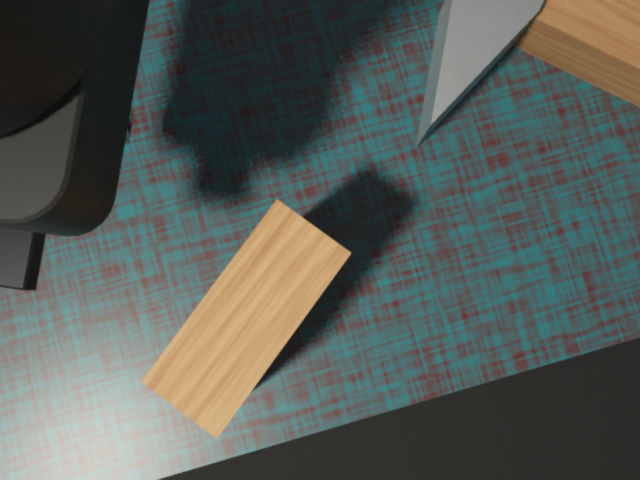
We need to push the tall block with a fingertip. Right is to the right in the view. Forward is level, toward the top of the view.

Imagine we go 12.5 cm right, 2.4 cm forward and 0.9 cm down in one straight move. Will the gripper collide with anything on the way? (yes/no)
yes
